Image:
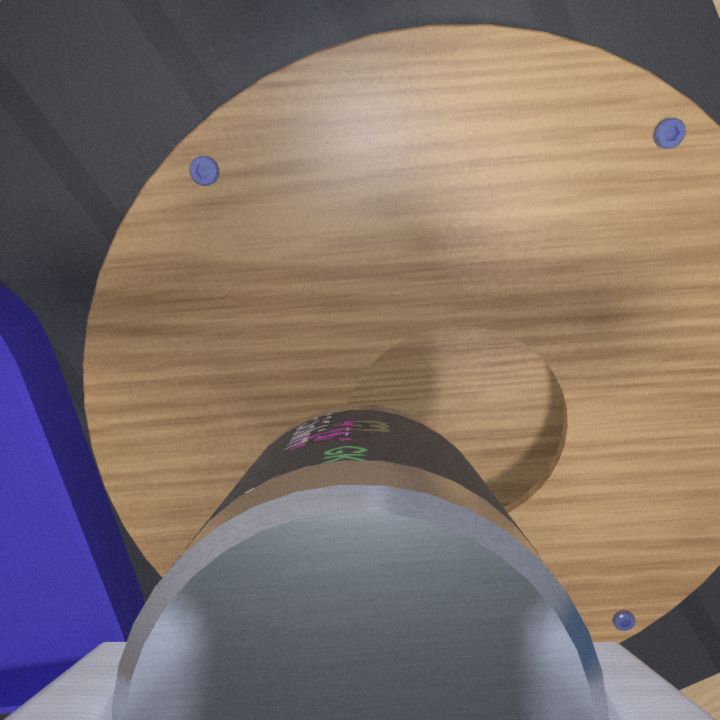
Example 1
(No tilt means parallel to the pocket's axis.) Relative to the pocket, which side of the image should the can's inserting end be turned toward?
Right

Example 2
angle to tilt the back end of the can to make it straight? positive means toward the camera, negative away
-17°

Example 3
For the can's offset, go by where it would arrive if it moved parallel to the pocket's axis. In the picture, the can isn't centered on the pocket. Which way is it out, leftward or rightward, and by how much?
Leftward, 23.6 mm

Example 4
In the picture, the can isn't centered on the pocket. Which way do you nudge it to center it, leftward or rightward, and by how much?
Rightward, 23.6 mm

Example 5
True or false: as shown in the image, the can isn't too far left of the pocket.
False
